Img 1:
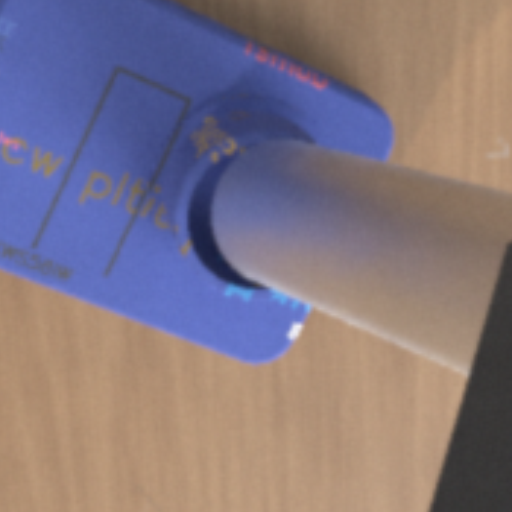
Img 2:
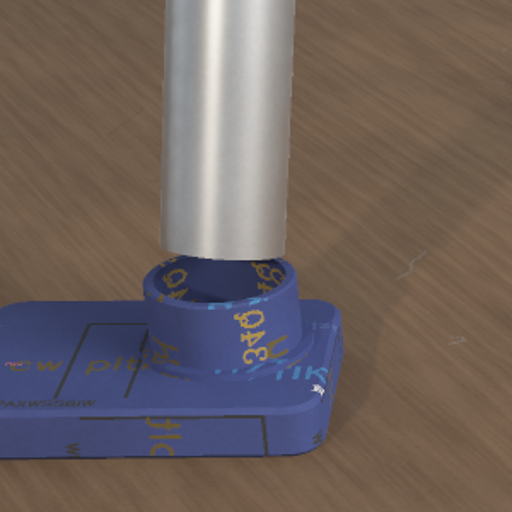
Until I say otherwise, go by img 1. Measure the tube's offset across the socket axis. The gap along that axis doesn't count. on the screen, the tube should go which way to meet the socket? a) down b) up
a

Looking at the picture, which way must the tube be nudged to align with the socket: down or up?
Down

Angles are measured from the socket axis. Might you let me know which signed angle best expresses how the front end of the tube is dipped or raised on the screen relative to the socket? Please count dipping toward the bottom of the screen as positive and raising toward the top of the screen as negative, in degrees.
+9°

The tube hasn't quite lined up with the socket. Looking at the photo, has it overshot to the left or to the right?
It has overshot to the right.

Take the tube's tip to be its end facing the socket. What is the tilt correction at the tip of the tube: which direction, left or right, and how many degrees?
Right, 11°

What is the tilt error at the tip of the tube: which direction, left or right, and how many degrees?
Left, 11°
